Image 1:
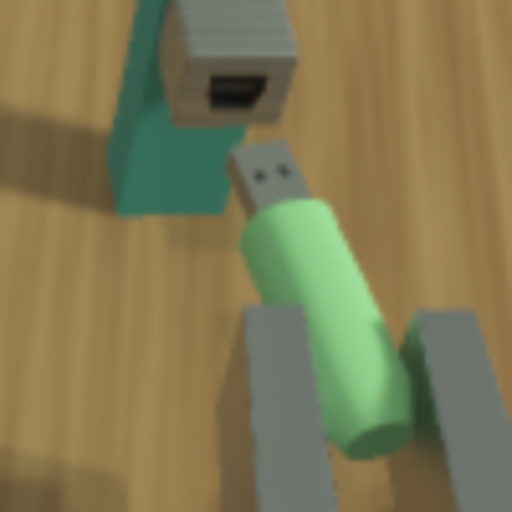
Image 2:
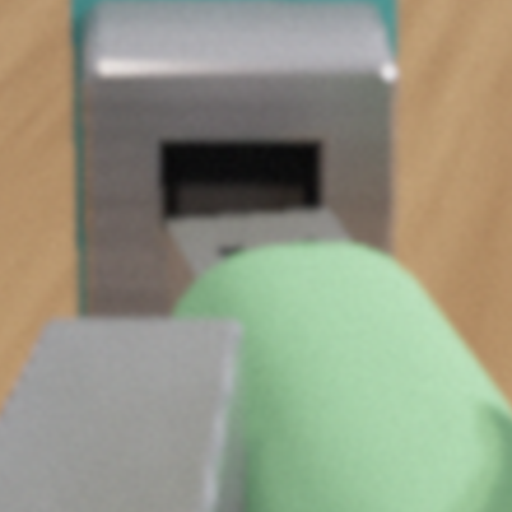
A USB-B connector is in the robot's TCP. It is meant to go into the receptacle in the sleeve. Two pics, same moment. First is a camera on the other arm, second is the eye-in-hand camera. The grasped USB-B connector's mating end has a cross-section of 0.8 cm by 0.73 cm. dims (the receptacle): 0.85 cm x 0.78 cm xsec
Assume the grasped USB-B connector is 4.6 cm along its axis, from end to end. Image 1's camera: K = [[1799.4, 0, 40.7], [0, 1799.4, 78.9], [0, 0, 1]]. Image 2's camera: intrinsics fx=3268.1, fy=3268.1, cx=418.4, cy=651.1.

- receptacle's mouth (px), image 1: (235, 92)
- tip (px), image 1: (252, 159)
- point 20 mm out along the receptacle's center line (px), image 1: (262, 200)
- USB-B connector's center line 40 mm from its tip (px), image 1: (362, 402)
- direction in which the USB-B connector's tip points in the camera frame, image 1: [-0.26, -0.72, 0.64]
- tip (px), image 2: (248, 286)
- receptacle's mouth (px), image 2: (241, 212)
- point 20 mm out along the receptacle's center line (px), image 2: (252, 336)
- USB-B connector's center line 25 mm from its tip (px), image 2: (359, 472)
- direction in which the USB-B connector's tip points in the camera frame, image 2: [-0.23, -0.41, 0.88]
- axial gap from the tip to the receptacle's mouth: 13 mm
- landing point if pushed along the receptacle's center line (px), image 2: (241, 210)
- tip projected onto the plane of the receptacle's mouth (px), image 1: (235, 91)

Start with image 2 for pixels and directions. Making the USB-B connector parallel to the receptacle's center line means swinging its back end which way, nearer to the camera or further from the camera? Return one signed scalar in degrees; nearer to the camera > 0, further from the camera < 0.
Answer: 1

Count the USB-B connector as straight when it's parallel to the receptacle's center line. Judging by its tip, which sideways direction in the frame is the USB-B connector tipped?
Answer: Left

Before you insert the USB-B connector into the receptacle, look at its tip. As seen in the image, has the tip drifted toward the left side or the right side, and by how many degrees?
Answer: The left side, 9 degrees

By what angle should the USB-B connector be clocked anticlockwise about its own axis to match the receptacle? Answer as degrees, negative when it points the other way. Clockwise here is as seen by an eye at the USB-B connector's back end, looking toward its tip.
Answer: -1
